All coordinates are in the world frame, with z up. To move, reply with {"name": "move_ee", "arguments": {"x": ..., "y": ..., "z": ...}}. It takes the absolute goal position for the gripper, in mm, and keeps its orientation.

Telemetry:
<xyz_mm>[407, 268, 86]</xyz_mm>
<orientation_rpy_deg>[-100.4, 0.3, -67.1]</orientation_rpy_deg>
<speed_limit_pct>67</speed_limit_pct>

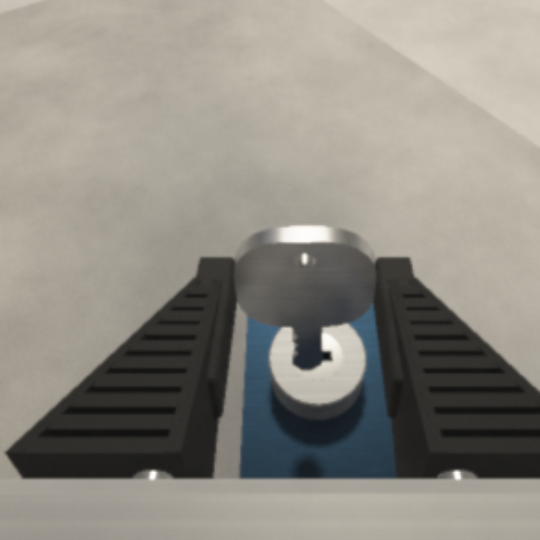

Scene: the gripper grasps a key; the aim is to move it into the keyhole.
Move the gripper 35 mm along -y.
{"name": "move_ee", "arguments": {"x": 407, "y": 233, "z": 86}}
